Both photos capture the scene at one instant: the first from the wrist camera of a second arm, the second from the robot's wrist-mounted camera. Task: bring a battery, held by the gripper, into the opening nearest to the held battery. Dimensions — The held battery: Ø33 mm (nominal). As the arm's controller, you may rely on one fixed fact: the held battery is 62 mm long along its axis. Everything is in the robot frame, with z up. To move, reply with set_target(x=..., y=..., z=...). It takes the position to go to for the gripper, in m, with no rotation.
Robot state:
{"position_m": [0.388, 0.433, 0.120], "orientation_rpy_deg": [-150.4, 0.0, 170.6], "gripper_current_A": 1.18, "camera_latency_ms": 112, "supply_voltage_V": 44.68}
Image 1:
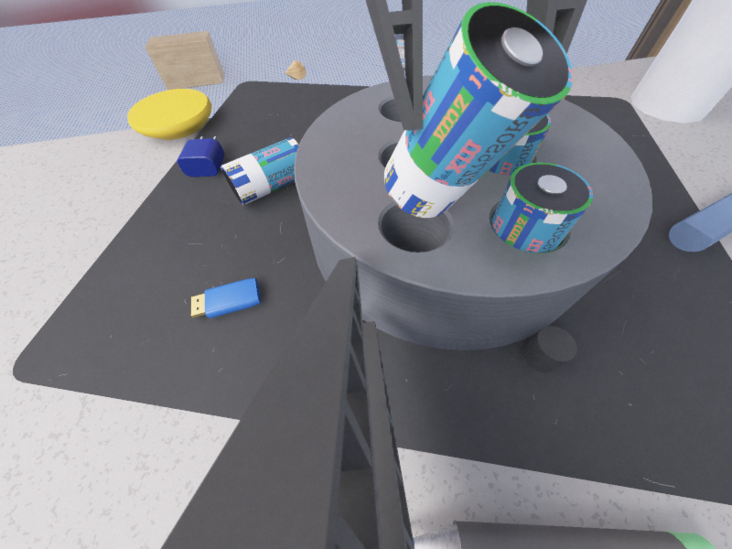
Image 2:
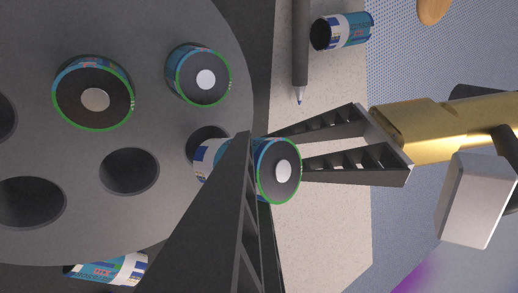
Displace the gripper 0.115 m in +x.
set_target(x=0.503, y=0.433, z=0.120)

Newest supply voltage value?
44.68 V
